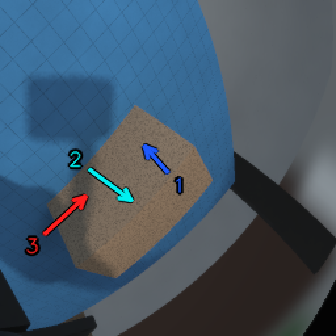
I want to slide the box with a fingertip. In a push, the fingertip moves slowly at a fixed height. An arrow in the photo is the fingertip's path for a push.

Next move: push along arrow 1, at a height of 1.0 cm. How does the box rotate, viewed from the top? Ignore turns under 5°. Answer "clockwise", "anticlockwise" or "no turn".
anticlockwise
